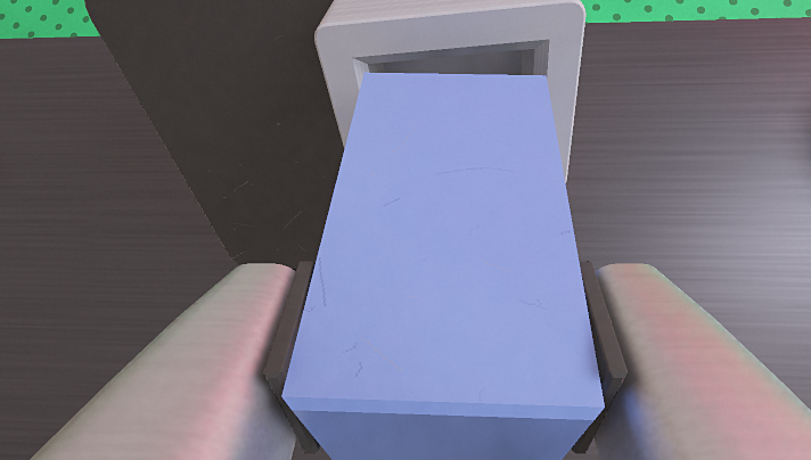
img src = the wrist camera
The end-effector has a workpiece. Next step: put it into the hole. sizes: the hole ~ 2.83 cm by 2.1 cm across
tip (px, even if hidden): (454, 126)
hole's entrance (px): (455, 119)
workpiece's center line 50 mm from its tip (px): (443, 425)
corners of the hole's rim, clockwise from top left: (366, 68), (536, 53), (531, 163), (388, 174)
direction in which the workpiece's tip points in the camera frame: [0.03, -0.80, 0.60]
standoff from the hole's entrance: 5.8 mm
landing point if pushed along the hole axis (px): (453, 110)
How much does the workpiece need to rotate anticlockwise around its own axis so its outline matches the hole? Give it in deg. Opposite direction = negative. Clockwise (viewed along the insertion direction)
5
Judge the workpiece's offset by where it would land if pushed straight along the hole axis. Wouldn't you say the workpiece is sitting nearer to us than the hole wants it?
Yes
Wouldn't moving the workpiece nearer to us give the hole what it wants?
No
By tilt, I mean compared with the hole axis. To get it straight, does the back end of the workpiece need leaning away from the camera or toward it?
Toward the camera
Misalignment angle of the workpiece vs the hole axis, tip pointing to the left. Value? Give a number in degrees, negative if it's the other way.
-2
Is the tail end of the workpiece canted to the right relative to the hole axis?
no
